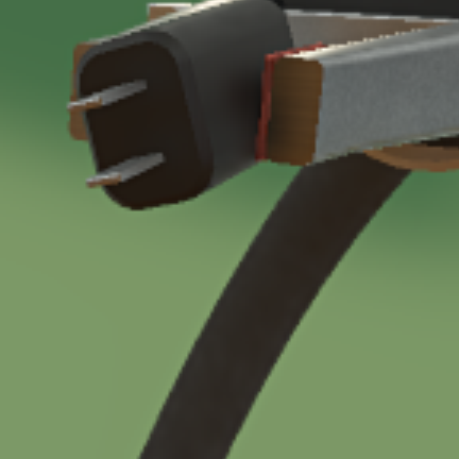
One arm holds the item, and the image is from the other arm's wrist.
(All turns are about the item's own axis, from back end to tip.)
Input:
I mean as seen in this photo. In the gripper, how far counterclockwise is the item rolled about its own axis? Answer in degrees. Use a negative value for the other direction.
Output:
18
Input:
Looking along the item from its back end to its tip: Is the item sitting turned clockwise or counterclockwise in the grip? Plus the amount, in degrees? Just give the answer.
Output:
18 degrees clockwise
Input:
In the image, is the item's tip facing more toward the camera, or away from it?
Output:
toward
